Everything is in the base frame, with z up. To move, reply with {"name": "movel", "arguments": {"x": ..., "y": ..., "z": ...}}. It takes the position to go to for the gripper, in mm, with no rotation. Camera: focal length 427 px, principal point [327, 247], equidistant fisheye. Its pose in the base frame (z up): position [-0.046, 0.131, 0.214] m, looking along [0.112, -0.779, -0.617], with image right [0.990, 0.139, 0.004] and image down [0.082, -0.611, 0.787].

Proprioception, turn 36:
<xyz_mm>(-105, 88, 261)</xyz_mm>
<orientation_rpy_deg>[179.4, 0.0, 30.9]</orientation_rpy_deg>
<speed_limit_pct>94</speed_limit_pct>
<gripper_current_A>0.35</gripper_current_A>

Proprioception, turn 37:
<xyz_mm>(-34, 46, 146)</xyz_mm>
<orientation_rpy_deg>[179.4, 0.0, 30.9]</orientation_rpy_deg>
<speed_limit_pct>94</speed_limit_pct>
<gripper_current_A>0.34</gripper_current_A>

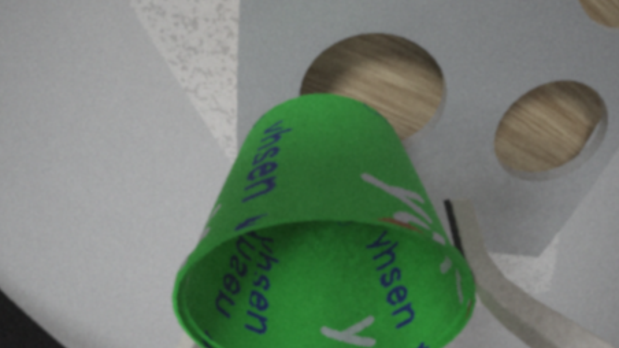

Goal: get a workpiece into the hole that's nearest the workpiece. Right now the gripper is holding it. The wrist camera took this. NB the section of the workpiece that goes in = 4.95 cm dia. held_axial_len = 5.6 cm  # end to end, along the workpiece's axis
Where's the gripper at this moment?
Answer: (-34, 46, 146)

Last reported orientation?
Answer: [179.4, 0.0, 30.9]
